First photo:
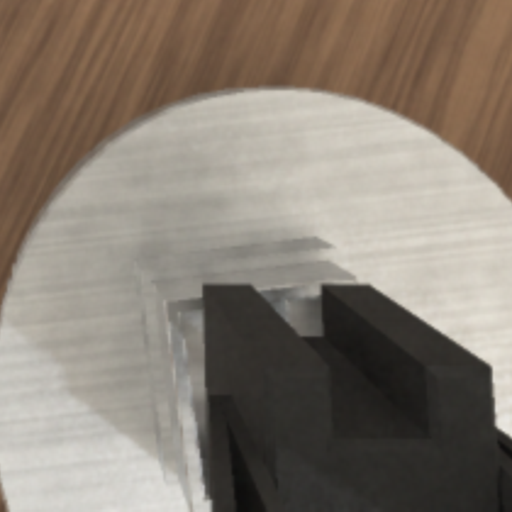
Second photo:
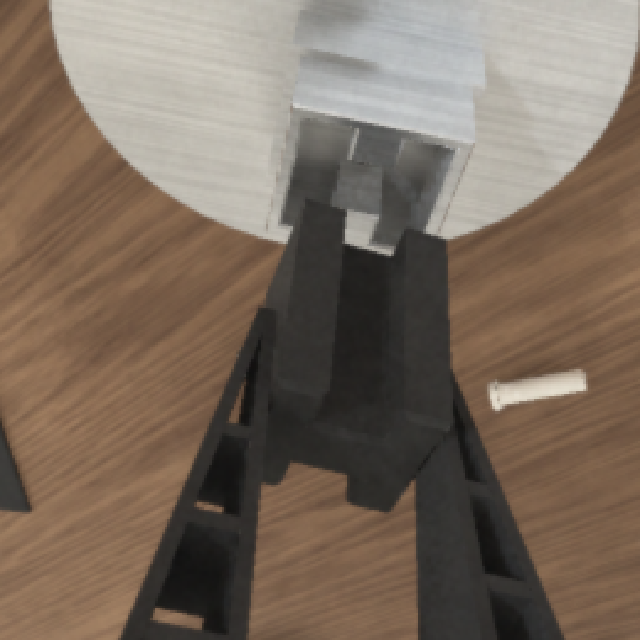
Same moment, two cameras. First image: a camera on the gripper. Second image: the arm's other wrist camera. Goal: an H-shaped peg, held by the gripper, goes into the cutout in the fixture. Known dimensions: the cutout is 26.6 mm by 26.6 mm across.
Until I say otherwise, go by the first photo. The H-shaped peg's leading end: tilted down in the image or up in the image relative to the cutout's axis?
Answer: Up

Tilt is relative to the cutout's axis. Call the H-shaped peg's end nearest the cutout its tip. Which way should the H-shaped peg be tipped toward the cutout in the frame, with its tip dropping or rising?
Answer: dropping

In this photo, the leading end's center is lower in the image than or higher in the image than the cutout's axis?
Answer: Higher

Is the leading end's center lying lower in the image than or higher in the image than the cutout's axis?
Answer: Higher

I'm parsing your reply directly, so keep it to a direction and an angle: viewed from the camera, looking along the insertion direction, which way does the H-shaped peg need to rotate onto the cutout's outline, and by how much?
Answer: counterclockwise 6.3°

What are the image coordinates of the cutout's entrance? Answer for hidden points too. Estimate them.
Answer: [276, 394]

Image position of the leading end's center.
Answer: [287, 371]

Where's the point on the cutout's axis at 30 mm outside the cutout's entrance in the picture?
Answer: [339, 476]

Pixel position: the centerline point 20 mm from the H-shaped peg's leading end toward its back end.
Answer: [333, 428]

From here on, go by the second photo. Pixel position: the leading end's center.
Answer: [353, 263]

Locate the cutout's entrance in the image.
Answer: [364, 190]

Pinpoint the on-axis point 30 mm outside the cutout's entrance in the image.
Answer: [353, 325]

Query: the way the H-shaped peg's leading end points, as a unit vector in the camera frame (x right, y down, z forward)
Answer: [0.07, -0.60, 0.80]

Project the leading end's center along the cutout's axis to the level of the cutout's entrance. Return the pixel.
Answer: [357, 216]

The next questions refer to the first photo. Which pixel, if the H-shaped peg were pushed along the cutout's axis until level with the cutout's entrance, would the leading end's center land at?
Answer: [268, 348]
